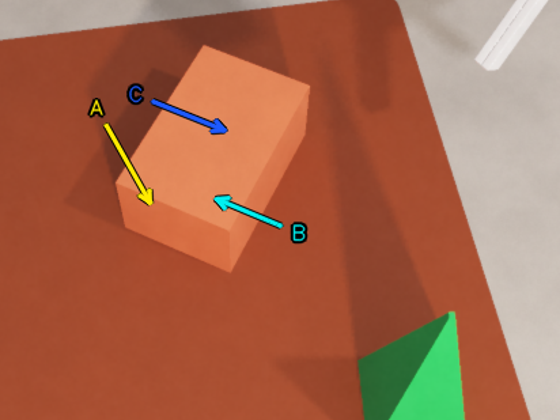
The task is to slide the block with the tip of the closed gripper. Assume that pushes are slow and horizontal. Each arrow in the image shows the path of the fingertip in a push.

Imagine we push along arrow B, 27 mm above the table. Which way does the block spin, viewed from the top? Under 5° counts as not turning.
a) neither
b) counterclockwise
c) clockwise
c
